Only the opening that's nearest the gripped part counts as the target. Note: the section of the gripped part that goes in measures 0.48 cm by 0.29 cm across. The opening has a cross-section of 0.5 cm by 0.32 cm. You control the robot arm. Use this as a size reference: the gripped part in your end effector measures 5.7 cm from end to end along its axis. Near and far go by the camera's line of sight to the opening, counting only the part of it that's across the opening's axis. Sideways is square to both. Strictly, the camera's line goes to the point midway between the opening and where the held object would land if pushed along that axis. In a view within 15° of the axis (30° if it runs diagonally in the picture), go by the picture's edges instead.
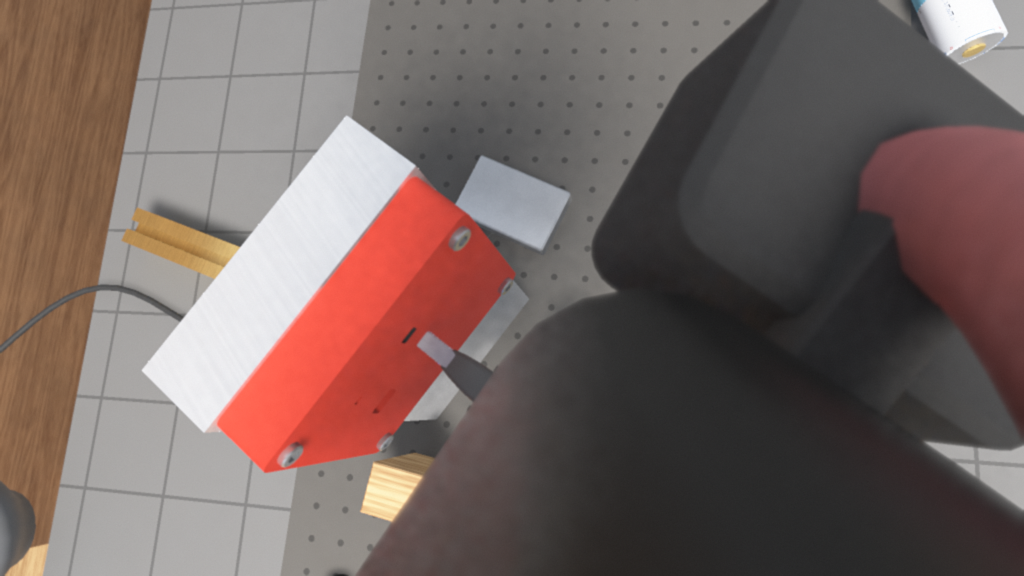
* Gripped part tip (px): x=424, y=339
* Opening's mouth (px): x=409, y=335
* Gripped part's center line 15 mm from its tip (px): x=468, y=374
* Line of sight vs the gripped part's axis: 69.5 deg
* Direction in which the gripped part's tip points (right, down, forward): [-0.77, -0.57, 0.29]
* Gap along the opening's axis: 3 mm
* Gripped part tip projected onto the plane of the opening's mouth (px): x=416, y=332
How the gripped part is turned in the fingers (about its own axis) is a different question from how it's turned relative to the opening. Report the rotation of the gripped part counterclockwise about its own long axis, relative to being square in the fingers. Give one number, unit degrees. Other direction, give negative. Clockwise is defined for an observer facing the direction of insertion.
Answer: -13.6
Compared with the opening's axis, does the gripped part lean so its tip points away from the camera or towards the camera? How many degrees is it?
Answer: Away, 2.3 deg
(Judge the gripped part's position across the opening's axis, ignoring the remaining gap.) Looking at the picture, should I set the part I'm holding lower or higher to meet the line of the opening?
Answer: lower
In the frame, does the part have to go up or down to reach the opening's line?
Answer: It has to go down in the frame.
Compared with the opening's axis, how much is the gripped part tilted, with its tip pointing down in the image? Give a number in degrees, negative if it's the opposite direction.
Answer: 0.5
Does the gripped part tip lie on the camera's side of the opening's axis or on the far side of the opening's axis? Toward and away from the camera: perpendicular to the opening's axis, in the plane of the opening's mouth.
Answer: Far side
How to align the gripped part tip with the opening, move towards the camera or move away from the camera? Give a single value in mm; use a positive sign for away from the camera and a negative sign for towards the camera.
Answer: -3
